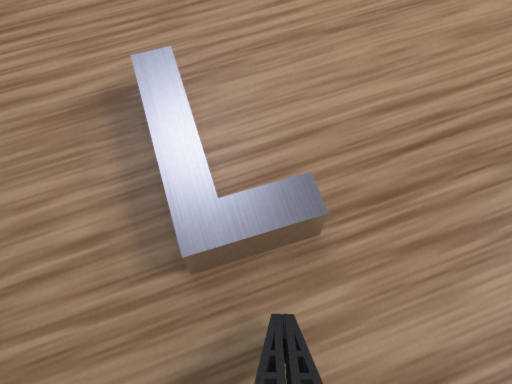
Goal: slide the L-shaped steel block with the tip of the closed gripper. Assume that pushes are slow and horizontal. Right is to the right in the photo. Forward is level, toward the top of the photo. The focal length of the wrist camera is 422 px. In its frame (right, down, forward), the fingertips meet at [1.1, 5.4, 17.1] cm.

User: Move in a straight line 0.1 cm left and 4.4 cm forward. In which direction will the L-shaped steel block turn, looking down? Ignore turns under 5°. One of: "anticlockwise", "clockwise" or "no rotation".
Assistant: anticlockwise

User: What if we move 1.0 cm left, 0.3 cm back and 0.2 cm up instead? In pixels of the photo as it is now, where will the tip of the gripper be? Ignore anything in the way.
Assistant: [257, 333]
